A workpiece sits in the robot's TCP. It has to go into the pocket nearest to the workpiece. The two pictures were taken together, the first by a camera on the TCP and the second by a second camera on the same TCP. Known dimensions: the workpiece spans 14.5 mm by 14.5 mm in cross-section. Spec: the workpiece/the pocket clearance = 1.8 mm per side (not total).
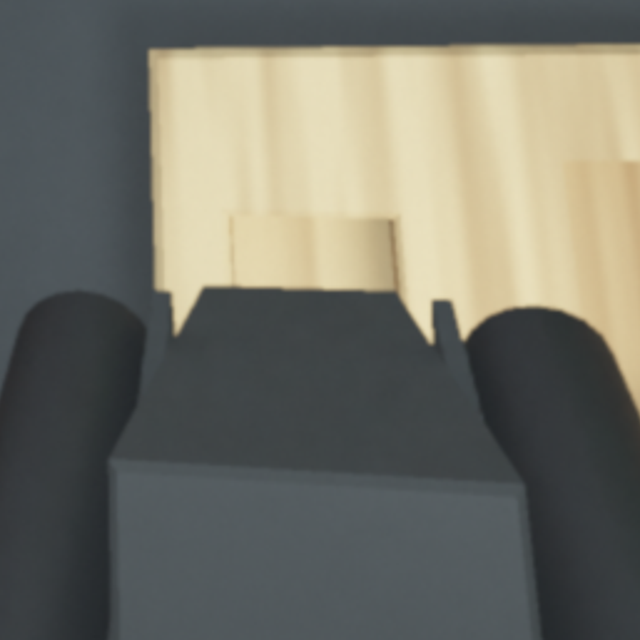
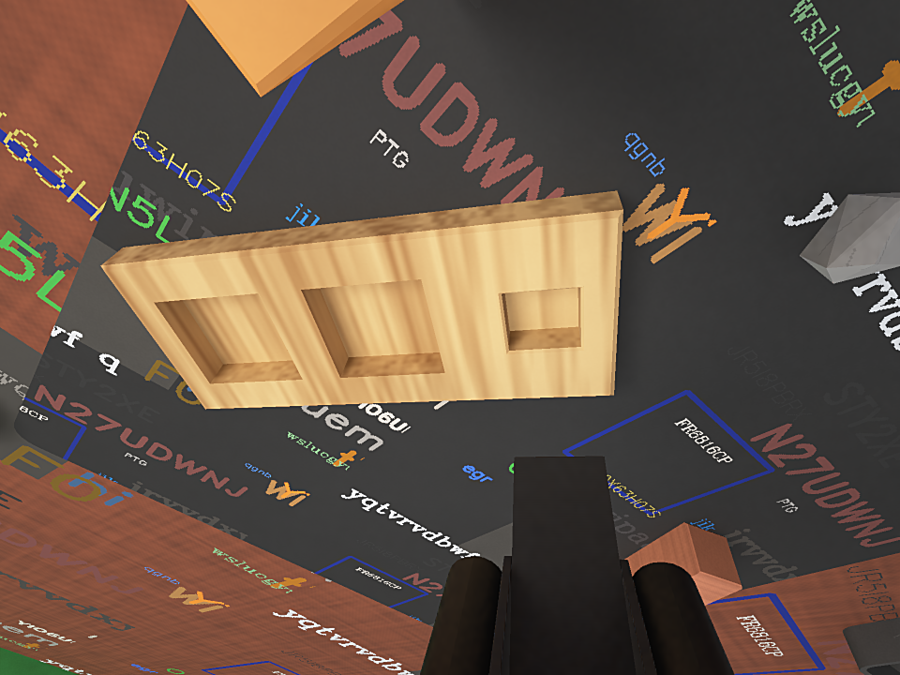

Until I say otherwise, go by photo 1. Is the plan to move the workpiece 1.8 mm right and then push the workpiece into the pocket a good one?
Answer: Yes. It's already straight, so go ahead.
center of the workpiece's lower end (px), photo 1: (304, 391)
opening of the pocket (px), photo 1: (315, 305)
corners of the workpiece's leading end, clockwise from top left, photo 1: (203, 284), (395, 289), (413, 507), (211, 494)
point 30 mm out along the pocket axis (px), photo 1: (323, 354)
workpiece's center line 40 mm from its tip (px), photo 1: (316, 581)
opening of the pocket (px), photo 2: (542, 322)
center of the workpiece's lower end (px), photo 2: (559, 480)
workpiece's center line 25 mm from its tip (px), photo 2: (569, 641)
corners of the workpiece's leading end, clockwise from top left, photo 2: (514, 455), (604, 454), (602, 503), (521, 503)
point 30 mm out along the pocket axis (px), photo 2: (546, 418)
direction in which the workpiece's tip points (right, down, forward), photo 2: [0.12, -0.65, 0.75]
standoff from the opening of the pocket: 44.4 mm
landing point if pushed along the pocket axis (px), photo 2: (550, 321)
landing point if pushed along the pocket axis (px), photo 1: (299, 307)
